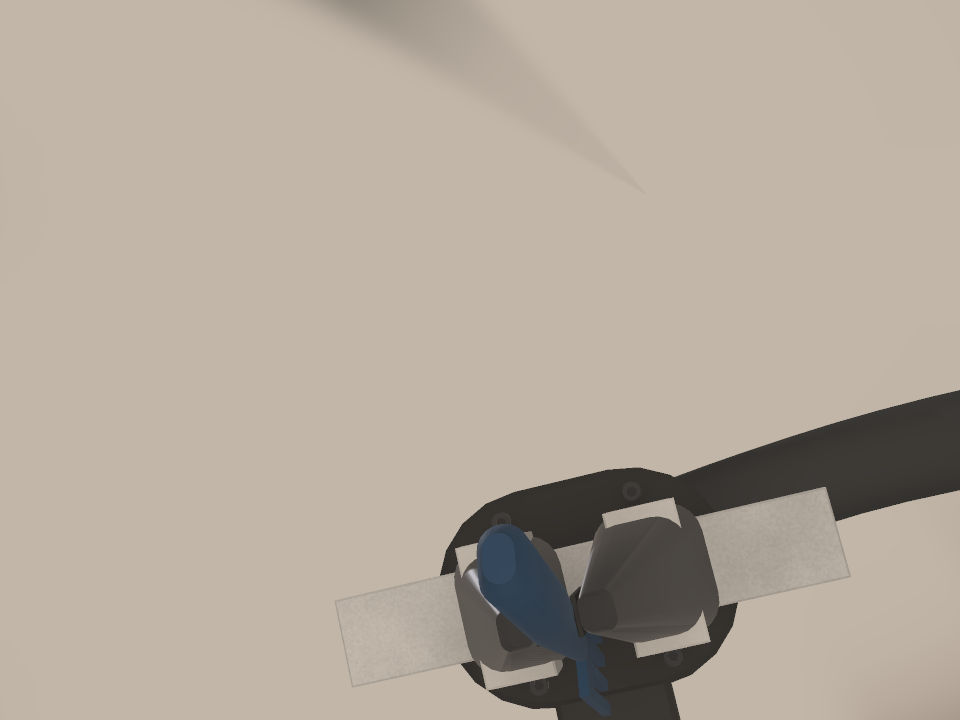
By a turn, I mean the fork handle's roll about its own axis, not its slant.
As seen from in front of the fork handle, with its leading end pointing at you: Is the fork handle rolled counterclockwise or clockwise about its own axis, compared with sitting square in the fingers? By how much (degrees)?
clockwise, 6°

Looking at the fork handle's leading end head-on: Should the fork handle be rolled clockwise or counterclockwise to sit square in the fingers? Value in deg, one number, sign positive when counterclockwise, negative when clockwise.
6

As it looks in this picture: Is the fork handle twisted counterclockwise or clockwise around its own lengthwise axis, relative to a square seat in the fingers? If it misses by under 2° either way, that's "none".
clockwise
